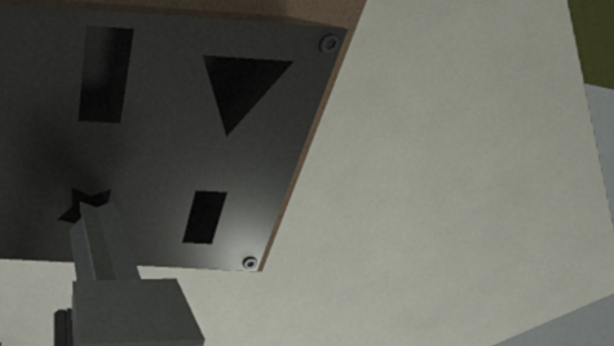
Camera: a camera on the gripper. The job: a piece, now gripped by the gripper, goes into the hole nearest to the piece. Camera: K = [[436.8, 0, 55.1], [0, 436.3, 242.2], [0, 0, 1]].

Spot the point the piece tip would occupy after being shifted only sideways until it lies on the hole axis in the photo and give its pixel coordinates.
(89, 219)
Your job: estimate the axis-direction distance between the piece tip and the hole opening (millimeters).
7 mm
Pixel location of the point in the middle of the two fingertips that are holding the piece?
(121, 313)
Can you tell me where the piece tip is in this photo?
(95, 221)
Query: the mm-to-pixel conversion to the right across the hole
2.2
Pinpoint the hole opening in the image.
(88, 212)
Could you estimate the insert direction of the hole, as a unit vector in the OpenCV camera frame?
[-0.01, -0.53, 0.85]
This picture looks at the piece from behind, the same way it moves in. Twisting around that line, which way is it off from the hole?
Counterclockwise.
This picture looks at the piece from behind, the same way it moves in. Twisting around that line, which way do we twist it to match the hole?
Clockwise.
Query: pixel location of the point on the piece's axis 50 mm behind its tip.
(113, 291)
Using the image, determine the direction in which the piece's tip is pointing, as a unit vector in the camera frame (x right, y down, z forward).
[-0.05, -0.53, 0.85]
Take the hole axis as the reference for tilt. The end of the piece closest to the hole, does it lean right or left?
It leans left.
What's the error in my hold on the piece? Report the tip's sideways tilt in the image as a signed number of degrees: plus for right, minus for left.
-2.2°
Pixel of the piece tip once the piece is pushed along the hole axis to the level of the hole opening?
(94, 214)
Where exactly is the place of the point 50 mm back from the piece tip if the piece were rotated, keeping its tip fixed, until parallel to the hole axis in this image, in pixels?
(108, 291)
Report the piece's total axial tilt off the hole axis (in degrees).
2.3°
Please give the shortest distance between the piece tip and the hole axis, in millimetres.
3 mm
